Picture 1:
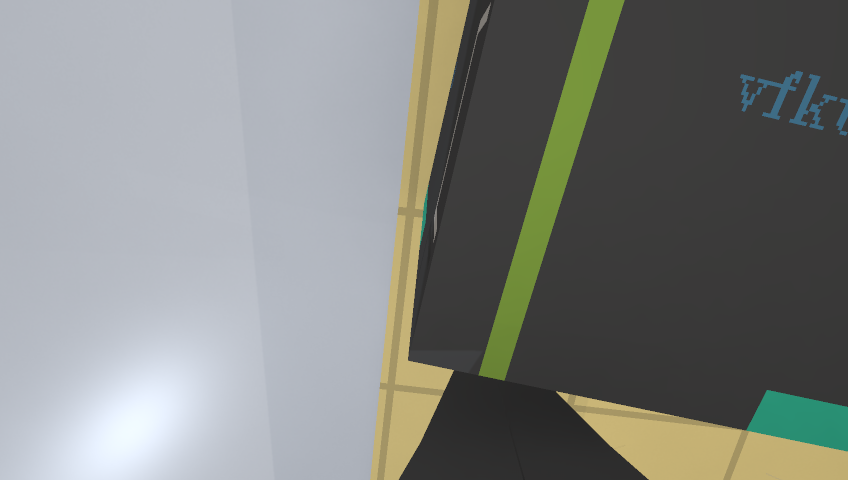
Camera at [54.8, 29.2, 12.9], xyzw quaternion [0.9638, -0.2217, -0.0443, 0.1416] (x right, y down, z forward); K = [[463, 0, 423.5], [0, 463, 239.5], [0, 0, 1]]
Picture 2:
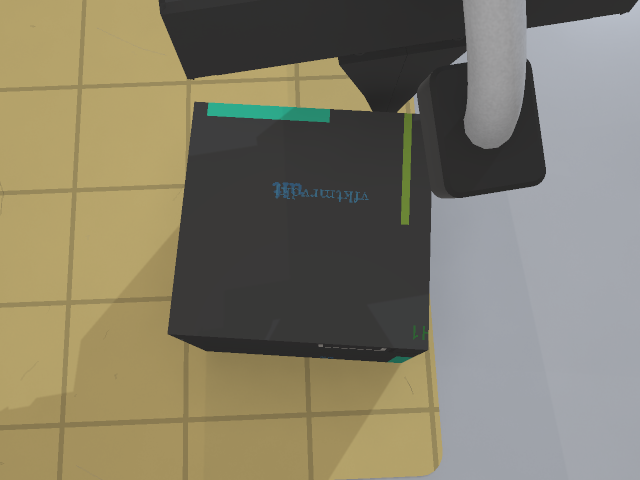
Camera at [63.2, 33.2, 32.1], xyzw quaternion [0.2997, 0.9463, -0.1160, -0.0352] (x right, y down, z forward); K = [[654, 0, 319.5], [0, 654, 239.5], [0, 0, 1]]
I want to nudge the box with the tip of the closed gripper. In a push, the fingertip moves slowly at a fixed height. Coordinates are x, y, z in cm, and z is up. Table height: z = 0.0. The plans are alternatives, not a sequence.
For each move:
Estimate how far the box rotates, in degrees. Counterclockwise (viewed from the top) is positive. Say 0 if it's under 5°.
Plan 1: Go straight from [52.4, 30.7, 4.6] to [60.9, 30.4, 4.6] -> -33
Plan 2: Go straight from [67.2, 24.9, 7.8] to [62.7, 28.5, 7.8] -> 19
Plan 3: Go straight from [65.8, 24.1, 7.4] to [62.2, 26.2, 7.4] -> 0
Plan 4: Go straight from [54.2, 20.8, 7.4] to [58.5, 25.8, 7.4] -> 0
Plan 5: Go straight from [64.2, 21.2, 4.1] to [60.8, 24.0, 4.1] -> -12
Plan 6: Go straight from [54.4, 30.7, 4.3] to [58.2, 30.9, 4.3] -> -18
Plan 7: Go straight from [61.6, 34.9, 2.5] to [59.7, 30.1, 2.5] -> 13
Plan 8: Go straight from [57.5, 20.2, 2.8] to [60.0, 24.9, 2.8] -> 15
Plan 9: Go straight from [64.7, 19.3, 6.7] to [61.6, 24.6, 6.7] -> 0
